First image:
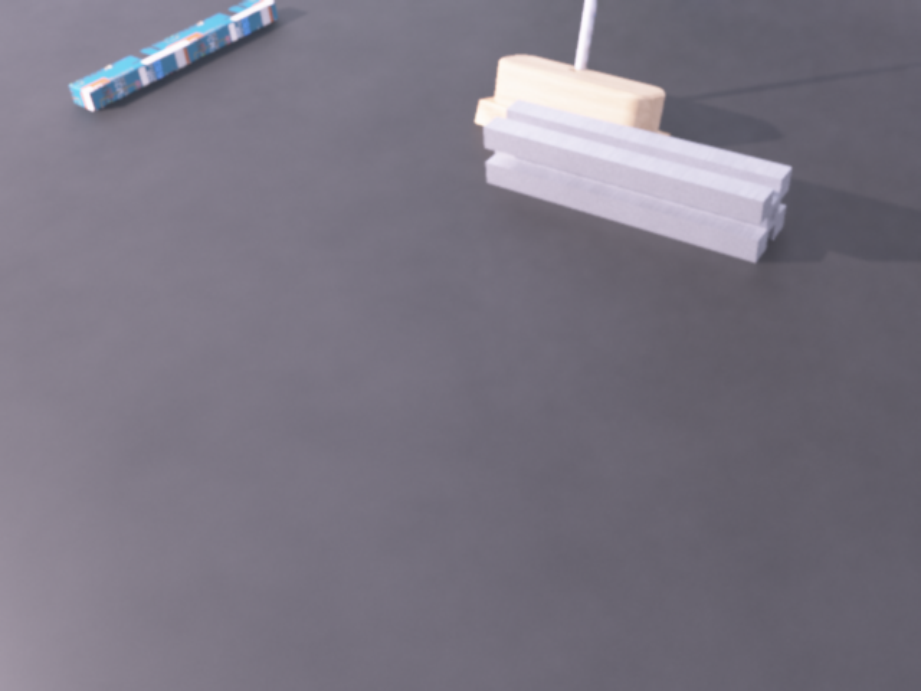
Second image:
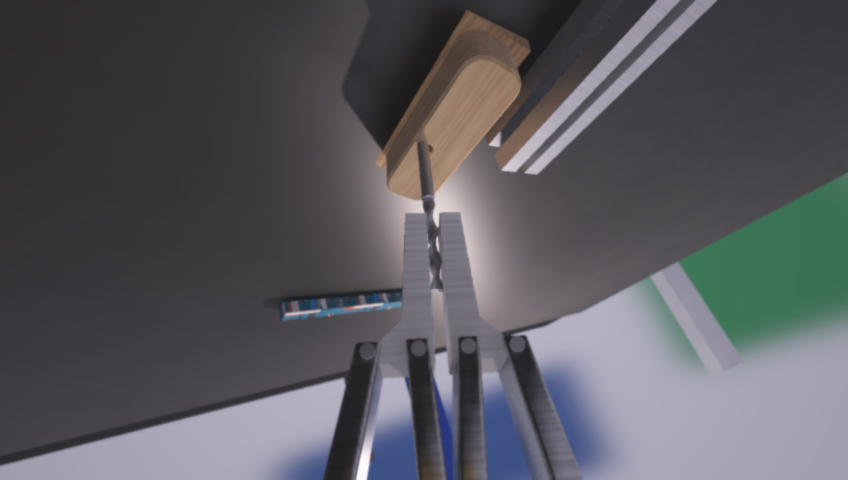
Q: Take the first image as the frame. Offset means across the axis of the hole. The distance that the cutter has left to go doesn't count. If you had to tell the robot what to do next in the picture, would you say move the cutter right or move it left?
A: I'd say move it left.

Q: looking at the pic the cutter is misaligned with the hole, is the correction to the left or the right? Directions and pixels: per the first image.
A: to the left

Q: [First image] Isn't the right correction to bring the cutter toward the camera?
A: Yes

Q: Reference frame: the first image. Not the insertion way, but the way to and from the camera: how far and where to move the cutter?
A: 2.0 mm closer to the camera

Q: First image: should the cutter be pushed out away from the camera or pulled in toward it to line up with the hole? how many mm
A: pulled in toward the camera, 2.0 mm

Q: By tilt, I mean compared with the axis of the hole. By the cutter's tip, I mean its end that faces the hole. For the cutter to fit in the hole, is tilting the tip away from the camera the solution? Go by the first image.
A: No

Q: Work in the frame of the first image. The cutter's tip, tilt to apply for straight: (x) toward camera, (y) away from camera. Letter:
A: x

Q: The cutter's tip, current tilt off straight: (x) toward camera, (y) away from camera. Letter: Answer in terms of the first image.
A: y
